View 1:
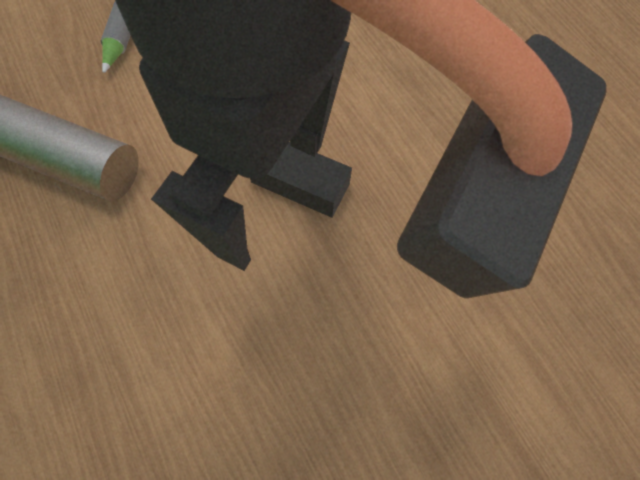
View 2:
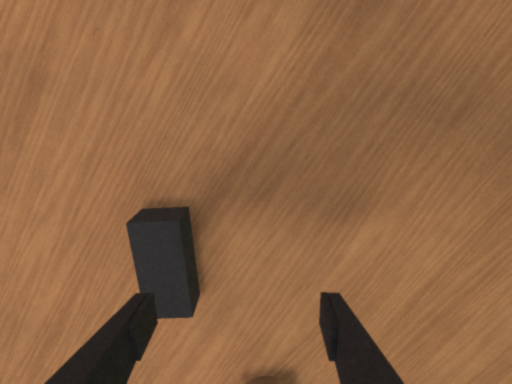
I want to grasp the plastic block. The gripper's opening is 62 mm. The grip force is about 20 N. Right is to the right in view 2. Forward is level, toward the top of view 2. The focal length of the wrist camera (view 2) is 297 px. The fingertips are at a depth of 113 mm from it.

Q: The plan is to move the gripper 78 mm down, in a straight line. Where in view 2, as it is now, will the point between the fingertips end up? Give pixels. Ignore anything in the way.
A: (247, 225)

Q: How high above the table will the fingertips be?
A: -20 mm

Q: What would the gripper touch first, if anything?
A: The plastic block

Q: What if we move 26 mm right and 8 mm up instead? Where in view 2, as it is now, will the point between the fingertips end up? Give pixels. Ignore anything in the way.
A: (310, 323)

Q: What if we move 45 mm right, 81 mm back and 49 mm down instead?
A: (318, 365)

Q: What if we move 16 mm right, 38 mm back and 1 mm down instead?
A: (276, 382)
